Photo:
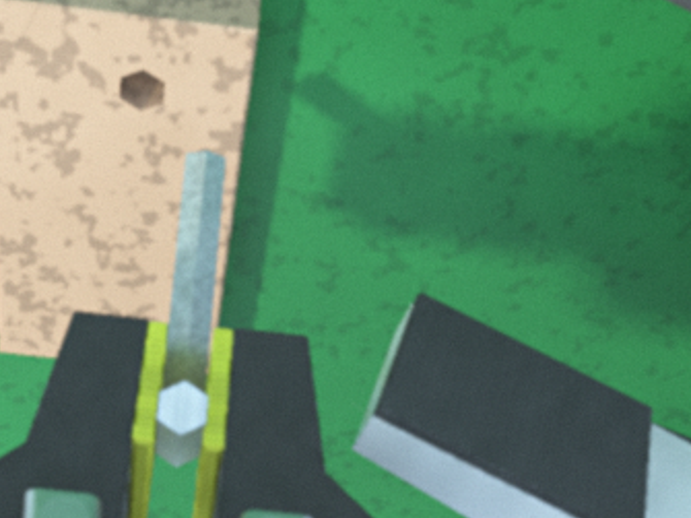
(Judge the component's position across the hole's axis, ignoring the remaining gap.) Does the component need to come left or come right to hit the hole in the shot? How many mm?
Left, 9.0 mm
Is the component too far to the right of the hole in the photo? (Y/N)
Y
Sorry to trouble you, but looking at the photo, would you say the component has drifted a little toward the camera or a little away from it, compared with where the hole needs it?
away
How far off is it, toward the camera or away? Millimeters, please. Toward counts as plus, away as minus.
-1.7 mm
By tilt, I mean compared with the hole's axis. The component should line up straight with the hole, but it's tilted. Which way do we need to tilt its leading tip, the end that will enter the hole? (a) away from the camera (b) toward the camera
a
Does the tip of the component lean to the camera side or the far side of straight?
It leans to the camera side, by 25°.
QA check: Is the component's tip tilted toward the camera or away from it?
The tip is tilted 25° toward the camera.
